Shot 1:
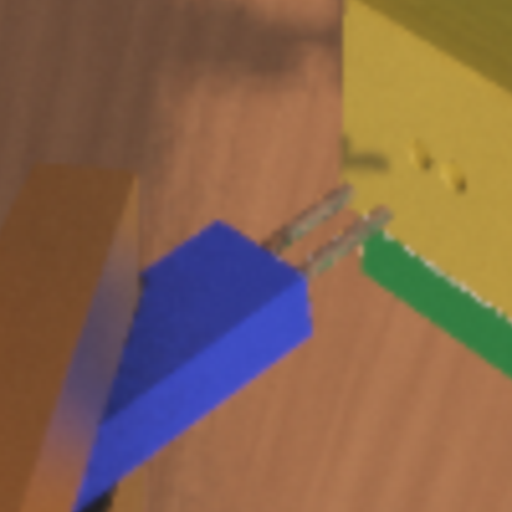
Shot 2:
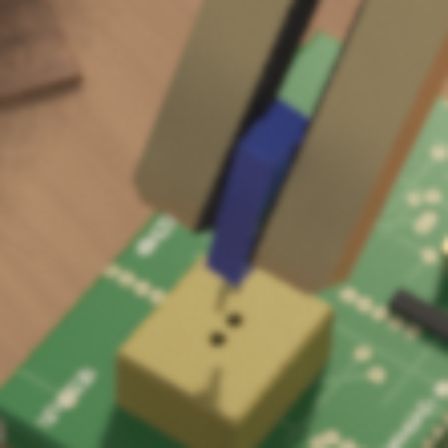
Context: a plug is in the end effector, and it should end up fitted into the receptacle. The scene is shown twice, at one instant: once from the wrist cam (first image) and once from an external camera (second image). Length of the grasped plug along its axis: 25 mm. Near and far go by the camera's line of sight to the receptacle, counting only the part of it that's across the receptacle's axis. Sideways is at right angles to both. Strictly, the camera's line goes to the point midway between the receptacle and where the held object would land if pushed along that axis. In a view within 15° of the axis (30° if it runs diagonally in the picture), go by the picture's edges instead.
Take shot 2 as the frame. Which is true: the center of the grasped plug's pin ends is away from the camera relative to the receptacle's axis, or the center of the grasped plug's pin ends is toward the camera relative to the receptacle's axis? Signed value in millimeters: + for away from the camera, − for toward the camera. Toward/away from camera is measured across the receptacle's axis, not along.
0.0

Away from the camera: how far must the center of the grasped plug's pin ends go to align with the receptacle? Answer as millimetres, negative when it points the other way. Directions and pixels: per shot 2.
0.0

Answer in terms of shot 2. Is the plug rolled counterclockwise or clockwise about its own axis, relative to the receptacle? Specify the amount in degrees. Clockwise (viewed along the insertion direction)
Can't tell exactly from this view: somewhere between 4° clockwise and 25° counterclockwise. I'd look again from closer, or from another side.

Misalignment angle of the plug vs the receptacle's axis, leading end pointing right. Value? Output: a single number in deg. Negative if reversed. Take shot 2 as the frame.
-8

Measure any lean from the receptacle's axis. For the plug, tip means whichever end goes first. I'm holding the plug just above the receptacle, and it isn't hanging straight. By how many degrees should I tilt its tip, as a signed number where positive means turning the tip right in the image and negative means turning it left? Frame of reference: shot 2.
8°
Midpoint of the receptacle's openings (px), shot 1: (436, 166)
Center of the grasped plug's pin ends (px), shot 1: (367, 201)
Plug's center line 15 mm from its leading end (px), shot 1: (130, 373)
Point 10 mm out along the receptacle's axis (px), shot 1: (281, 247)
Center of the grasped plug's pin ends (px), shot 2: (227, 299)
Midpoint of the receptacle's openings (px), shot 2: (225, 329)
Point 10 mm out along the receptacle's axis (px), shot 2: (229, 261)
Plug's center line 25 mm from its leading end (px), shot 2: (277, 131)
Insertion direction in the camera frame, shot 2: [-0.03, 0.60, 0.80]
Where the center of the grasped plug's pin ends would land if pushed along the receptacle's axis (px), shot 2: (225, 330)
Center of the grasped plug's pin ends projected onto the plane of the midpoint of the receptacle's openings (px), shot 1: (436, 166)
